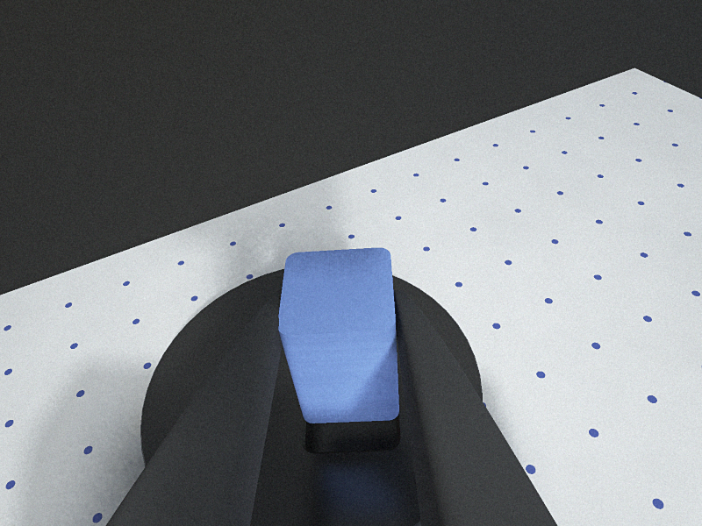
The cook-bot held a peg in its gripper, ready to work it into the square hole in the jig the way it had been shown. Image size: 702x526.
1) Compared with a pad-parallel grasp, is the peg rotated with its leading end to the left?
No
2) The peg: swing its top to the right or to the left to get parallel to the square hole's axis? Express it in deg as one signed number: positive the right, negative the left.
0
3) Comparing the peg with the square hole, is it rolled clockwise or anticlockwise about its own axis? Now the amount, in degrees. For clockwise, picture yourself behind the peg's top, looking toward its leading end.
0 deg
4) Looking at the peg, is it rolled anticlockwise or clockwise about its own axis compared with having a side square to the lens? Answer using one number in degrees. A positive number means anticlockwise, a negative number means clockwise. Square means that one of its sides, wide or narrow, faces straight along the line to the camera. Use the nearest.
-8
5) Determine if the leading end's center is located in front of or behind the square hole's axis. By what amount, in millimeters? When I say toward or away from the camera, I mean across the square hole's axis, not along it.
1 mm behind
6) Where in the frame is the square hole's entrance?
(350, 407)
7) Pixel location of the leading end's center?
(350, 379)
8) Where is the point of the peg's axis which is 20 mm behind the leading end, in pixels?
(345, 343)
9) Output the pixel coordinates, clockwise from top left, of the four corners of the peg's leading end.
(308, 344), (394, 340), (399, 419), (302, 423)
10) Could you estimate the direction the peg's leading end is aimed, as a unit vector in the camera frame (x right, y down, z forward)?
[0.09, 0.71, 0.70]
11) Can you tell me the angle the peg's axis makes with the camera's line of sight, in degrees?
33
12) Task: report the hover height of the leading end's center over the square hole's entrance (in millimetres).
15
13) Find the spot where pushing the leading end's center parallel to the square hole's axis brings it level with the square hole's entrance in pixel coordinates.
(354, 403)
